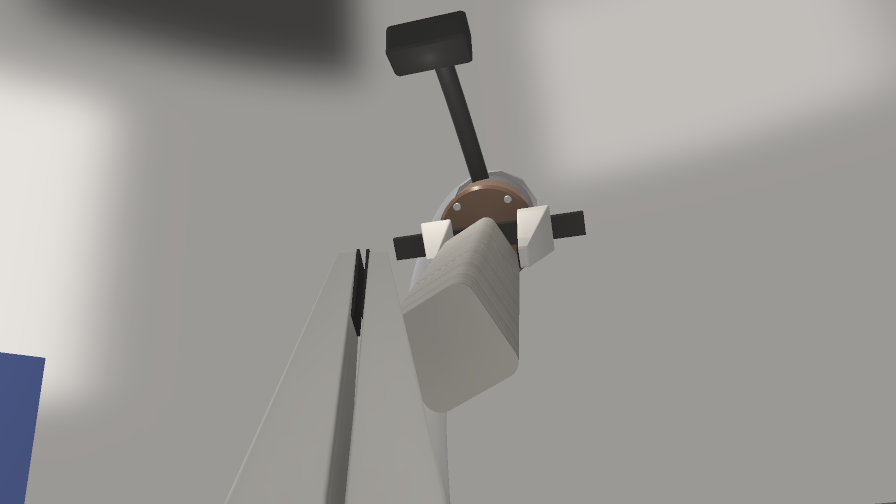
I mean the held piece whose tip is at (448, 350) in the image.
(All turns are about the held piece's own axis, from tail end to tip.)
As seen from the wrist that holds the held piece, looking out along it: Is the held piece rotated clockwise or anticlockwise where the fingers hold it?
Clockwise
